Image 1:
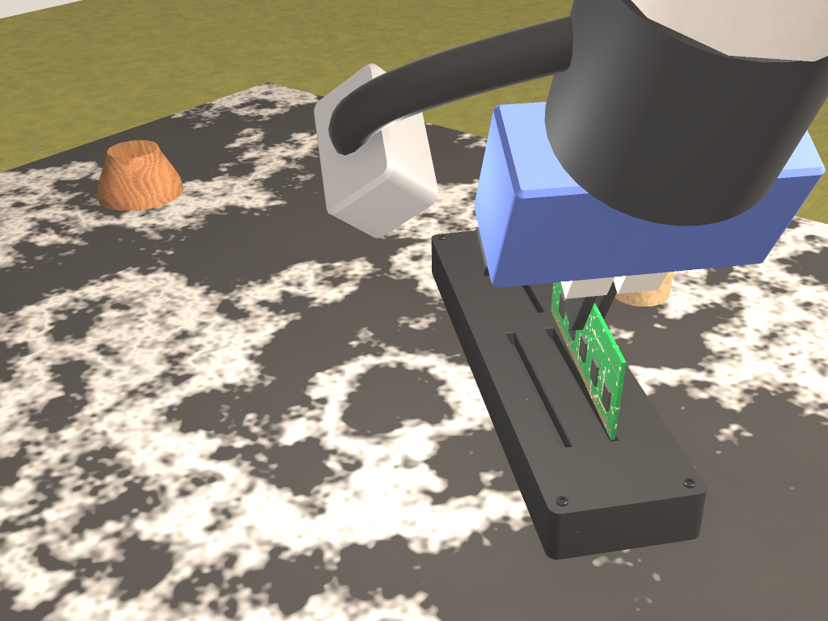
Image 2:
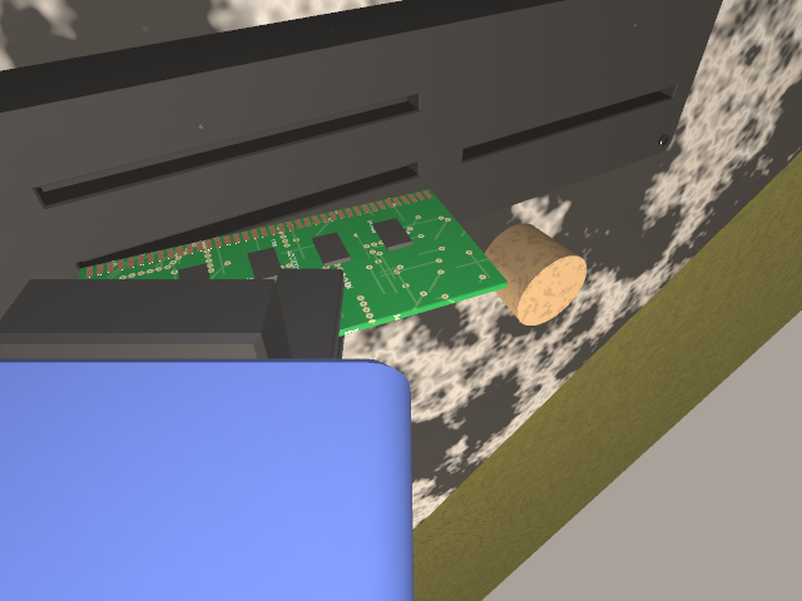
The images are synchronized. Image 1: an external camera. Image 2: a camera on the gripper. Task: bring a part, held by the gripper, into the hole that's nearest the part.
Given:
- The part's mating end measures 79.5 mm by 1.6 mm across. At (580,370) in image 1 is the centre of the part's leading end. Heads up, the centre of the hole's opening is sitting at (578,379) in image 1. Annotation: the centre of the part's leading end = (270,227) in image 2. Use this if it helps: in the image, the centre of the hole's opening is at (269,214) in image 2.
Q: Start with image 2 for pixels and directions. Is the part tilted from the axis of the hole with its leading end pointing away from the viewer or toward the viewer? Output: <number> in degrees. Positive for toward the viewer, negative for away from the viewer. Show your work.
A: Leading end at (270,227)
10 mm back along its center line: (279,252)
If it were straight, that would be at (285,251)
The difference has a component of 2.0 px toward the viewer
At about 3.66 px/mm, that's 2.0 / 3.66 = 0.5 mm
Its tail end leans asin(0.5 / 10) = 3° that way, so its leading end points away from the viewer
=> -3

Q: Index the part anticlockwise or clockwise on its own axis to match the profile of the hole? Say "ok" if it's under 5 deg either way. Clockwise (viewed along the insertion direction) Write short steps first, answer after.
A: Across its leading end, its midline runs from (90,268) to (422,193)
Matched to the hole, that would run from (90,269) to (422,192)
So it's rolled about 0°
=> ok

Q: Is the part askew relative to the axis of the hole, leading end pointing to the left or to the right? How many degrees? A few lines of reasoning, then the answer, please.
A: Leading end at (270,227)
10 mm back along its center line: (279,252)
If it were straight, that would be at (285,251)
The difference has a component of 5.4 px to the left
At about 4.68 px/mm, that's 5.4 / 4.68 = 1.2 mm
Its tail end leans asin(1.2 / 10) = 7° that way, so its leading end points to the right
=> 7 deg right

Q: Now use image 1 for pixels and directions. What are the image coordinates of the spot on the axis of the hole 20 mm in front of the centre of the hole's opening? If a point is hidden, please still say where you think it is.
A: (581,337)

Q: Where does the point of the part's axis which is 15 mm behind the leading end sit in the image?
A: (583,341)

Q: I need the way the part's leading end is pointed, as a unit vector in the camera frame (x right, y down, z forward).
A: [0.02, 0.79, 0.61]

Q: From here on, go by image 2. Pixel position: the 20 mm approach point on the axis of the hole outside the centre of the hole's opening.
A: (300,261)

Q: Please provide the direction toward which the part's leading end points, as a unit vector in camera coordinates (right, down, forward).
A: [-0.37, -0.63, 0.69]

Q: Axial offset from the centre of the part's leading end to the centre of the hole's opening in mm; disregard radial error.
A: 5.2 mm

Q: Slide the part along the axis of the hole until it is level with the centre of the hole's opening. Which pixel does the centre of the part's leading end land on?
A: (262,216)

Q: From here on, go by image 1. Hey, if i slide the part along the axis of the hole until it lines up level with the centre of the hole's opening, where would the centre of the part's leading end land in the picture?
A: (579,381)

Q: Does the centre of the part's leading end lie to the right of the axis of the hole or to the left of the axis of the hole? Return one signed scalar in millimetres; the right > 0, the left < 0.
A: +0.6

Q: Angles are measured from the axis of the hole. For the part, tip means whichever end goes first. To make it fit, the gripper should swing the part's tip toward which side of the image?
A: Right
